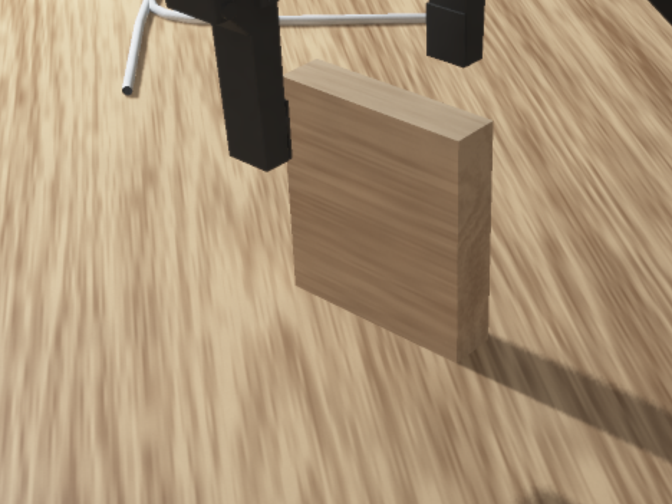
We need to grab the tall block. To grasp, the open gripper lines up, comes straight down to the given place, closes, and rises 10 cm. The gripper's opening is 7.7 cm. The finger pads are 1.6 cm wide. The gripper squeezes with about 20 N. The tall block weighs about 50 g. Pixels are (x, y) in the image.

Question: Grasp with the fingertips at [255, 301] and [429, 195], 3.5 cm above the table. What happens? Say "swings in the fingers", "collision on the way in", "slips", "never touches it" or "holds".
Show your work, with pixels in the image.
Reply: Way in: clear.
The fingers overlap it by 4.2 cm from their tips.
Width at the pads: 2.5 cm
Once gripped, the pads press on it head-on.
Weight: about 50 g
Center of mass: [386, 209], 0.0 cm horizontally from the middle of where it's gripped
The pads can hold that.
Answer: holds
